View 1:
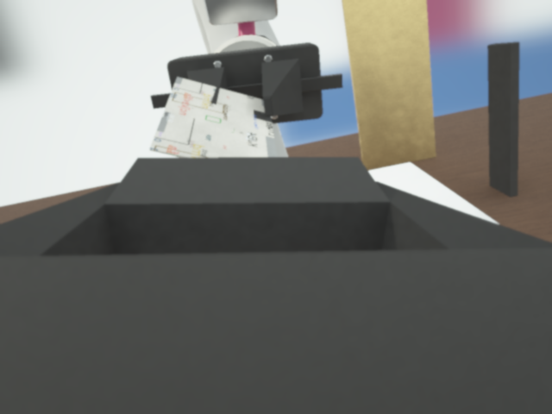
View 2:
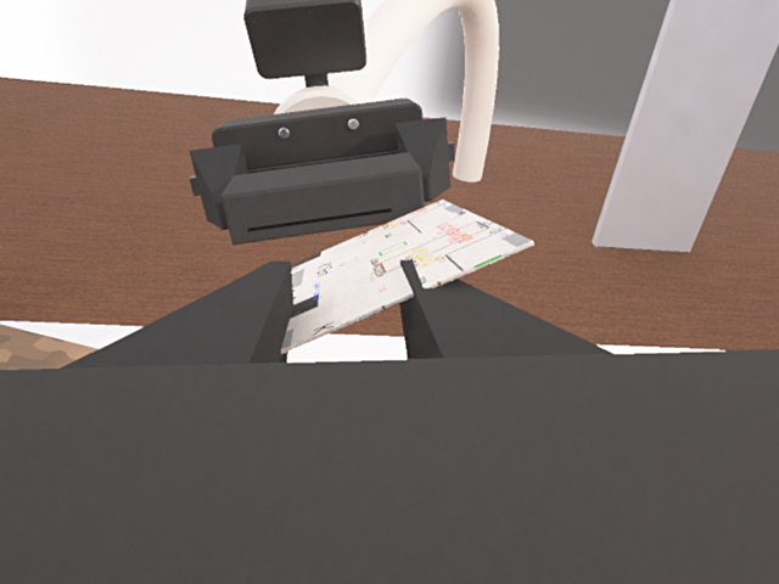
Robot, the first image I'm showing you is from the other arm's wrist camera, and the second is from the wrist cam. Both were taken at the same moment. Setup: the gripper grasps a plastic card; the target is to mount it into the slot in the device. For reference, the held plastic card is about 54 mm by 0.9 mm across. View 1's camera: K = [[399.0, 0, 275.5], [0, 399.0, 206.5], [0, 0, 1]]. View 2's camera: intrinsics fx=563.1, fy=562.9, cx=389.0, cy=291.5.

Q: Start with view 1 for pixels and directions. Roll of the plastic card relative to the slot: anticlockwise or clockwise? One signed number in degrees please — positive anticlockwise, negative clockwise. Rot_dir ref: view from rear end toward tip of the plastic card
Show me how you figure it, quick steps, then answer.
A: Across its tip, its midline runs from x=152, y=150 to x=276, y=178
Matched to the slot, that would run from x=153, y=165 to x=279, y=164
So it's rolled about 15° anticlockwise
Final answer: 15

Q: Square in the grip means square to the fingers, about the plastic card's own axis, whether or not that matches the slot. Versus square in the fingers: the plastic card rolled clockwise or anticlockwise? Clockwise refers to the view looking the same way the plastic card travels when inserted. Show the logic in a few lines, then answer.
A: Across its tip, its midline runs from x=152, y=150 to x=276, y=178
Square in the fingers, that would run from x=154, y=172 to x=279, y=157
So it's rolled about 23° anticlockwise
Final answer: Anticlockwise

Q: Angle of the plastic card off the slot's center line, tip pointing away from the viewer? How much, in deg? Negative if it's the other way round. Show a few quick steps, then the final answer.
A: Tip at x=217, y=164
50 mm back along its center line: x=221, y=115
If it were straight, that would be at x=223, y=130
The difference has a component of 15.0 px toward the viewer
At about 1.91 px/mm, that's 15.0 / 1.91 = 7.9 mm
Its rear end leans asin(7.9 / 50) = 9° that way, so its tip points away from the viewer
Final answer: 9

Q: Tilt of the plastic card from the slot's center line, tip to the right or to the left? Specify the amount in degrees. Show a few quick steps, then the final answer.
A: Tip at x=217, y=164
50 mm back along its center line: x=221, y=115
If it were straight, that would be at x=223, y=130
The difference has a component of 2.8 px to the left
At about 1.96 px/mm, that's 2.8 / 1.96 = 1.4 mm
Its rear end leans asin(1.4 / 50) = 2° that way, so its tip points to the right
Final answer: Right, 2 degrees

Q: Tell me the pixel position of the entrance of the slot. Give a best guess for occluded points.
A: x=258, y=193

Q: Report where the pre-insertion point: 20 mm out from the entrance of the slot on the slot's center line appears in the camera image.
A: x=257, y=171

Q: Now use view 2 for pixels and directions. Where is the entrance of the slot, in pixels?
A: x=320, y=220

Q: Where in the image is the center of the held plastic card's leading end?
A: x=368, y=232

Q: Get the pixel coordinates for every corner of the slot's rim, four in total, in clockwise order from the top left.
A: x=249, y=228, x=389, y=208, x=389, y=212, x=249, y=231

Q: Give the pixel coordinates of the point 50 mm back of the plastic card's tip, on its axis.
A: x=382, y=262

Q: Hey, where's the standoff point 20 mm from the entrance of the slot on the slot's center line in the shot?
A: x=320, y=236

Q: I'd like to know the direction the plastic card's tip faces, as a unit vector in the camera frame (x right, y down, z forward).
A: [-0.11, -0.25, 0.96]

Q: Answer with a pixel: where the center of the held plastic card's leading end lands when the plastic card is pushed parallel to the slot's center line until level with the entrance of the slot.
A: x=363, y=212

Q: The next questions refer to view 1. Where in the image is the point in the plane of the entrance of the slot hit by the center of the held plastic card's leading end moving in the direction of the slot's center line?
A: x=211, y=191

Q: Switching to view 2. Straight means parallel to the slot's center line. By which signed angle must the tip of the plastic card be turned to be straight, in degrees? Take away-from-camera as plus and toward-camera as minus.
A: -9°

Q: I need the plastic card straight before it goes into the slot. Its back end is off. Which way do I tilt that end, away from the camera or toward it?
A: Away from the camera.

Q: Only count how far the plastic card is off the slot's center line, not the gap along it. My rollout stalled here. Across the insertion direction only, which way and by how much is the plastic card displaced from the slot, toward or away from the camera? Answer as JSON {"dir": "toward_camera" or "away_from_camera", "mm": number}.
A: {"dir": "toward_camera", "mm": 1.2}
